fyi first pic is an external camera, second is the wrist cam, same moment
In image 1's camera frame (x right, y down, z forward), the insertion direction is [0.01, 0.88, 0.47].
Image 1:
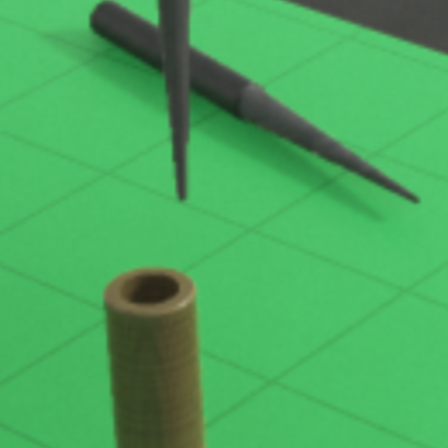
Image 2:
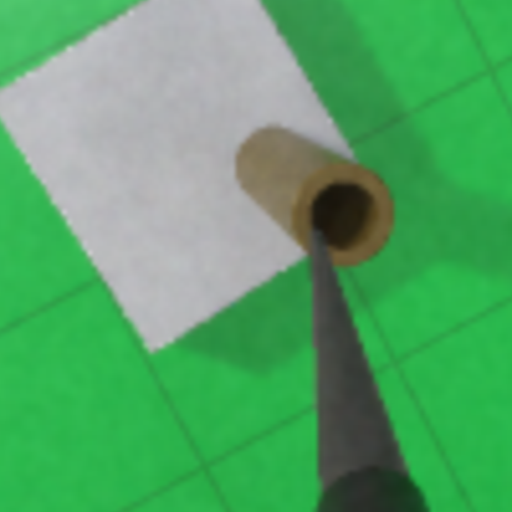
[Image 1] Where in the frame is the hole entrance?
[149, 289]
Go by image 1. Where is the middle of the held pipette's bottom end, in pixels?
[182, 199]
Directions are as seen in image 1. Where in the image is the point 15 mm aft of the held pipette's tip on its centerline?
[177, 95]
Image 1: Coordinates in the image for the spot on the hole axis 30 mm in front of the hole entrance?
[135, 100]
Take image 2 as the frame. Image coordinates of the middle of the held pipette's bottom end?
[315, 235]
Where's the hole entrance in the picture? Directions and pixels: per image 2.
[343, 215]
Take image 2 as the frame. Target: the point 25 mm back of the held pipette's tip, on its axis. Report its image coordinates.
[335, 333]
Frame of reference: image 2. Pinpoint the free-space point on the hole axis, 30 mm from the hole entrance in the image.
[402, 257]
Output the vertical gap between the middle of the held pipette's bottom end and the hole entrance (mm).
12.9
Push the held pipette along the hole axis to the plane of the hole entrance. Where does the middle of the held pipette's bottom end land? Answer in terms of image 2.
[297, 218]
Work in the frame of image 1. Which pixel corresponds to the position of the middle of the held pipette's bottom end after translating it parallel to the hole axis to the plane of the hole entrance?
[187, 278]
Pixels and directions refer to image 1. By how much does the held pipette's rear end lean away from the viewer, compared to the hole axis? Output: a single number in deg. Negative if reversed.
14
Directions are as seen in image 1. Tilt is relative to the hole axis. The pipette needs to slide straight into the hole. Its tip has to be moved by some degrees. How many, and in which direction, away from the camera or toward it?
14 degrees, away from the camera.
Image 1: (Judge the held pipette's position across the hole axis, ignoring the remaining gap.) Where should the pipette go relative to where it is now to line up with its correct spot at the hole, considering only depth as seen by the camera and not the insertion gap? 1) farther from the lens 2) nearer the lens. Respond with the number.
2
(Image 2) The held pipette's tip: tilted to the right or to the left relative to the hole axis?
Right
